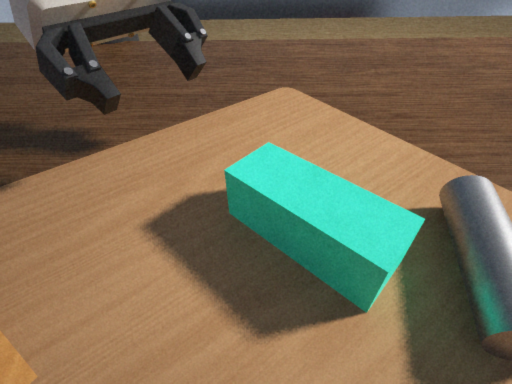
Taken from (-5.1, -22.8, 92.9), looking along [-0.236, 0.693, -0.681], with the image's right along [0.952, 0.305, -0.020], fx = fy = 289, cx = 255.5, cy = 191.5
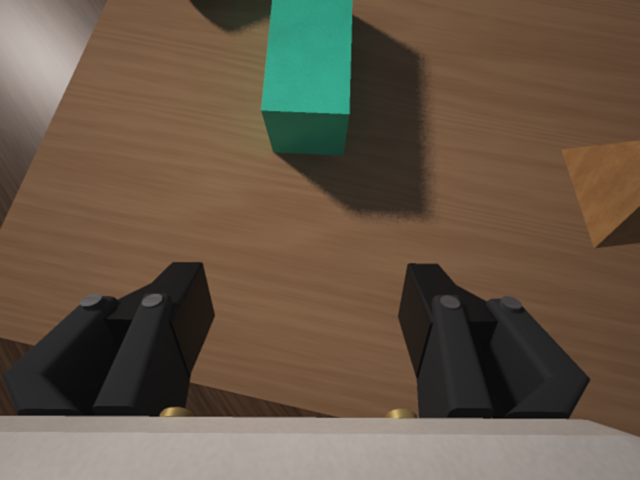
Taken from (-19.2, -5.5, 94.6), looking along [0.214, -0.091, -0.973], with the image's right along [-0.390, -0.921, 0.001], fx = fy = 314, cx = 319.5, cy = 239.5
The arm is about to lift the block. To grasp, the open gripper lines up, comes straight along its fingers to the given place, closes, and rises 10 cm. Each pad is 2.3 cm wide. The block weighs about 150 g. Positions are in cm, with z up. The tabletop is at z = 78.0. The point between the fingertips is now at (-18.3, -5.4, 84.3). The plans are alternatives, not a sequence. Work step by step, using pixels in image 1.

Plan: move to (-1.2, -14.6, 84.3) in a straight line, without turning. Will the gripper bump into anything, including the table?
Path of the gripper's tip: (158, 86) to (429, 236)
Height above the table: 6.3 cm to 6.3 cm
Nothing is in the way.
Answer: No

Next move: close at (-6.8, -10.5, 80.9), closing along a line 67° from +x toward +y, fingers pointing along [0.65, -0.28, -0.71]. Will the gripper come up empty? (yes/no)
Open fingertips: (263, 228) and (325, 171)
Their height above the table: 2.9 cm
Way in: clear.
The fingers overlap it by 2.5 cm from their tips.
Width at the pads: 4.1 cm
Once gripped, the pads press on it head-on.
Weight: about 150 g
Center of mass: (310, 215)
The pads can hold that.
Answer: no

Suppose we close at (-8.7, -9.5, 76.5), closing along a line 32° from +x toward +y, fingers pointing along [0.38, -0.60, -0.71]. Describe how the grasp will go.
Open fingertips: (227, 235) and (309, 217)
Their height above the table: -1.5 cm
Way in: a finger hits the table at (217, 193).
Answer: A finger hits the table on the way in.

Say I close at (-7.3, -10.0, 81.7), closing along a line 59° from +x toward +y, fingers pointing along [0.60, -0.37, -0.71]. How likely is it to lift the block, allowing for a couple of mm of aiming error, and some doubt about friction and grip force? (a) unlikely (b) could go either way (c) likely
Open fingertips: (250, 207) and (325, 159)
Their height above the table: 3.7 cm
Way in: clear.
The fingers overlap it by 1.4 cm from their tips.
Width at the pads: 4.2 cm
Once gripped, the pads press on it about 5° from head-on.
Weight: about 150 g
Center of mass: (310, 215)
The pads can hold that.
Answer: c
